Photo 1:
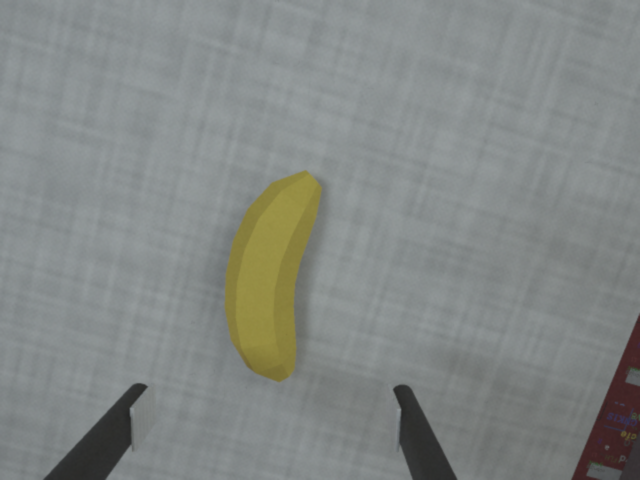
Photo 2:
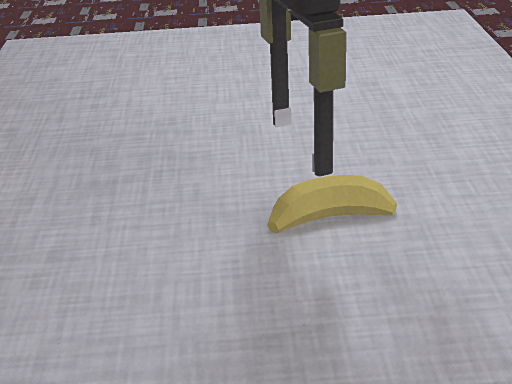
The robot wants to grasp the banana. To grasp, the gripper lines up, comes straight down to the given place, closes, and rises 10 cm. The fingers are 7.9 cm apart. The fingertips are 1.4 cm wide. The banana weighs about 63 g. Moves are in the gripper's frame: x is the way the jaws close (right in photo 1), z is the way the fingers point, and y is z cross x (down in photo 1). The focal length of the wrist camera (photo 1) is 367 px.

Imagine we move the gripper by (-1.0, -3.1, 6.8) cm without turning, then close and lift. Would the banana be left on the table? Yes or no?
No
